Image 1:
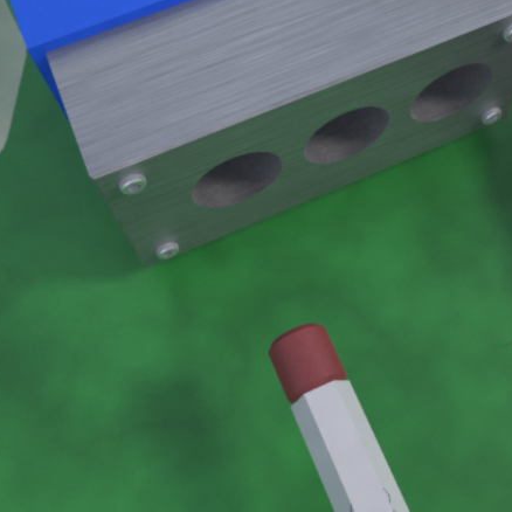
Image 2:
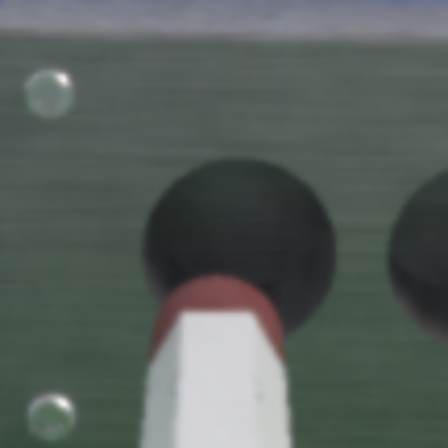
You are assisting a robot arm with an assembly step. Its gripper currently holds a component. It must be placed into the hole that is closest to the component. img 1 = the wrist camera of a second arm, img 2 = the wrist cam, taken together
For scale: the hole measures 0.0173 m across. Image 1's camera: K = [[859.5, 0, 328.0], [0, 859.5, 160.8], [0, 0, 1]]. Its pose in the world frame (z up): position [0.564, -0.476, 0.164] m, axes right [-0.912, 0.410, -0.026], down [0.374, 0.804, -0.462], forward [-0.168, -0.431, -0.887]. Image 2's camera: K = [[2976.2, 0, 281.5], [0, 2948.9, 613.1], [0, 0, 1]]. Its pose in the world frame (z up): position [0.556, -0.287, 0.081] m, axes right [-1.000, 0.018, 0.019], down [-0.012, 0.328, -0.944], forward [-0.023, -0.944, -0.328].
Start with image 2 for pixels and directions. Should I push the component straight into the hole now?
Yes. It's lined up and straight, so slide it straight in.
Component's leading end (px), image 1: (294, 335)
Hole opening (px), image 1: (237, 180)
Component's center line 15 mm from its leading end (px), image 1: (331, 420)
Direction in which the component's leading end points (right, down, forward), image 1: [-0.41, -0.80, 0.43]
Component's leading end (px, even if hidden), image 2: (217, 336)
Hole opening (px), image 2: (239, 254)
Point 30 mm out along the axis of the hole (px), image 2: (240, 334)
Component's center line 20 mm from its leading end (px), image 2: (216, 401)
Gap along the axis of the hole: 30.5 mm
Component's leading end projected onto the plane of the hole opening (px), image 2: (218, 254)
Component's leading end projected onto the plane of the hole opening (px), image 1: (228, 184)

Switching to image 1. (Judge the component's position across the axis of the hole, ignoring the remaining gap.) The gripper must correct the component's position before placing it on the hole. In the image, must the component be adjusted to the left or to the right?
To the right

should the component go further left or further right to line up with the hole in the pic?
further right
